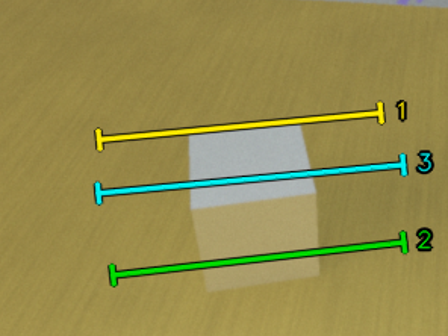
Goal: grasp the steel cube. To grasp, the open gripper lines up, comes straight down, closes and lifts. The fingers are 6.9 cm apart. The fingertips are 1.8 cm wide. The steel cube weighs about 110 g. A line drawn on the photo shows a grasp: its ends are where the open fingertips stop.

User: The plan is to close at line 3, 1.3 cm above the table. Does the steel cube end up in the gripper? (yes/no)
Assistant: yes
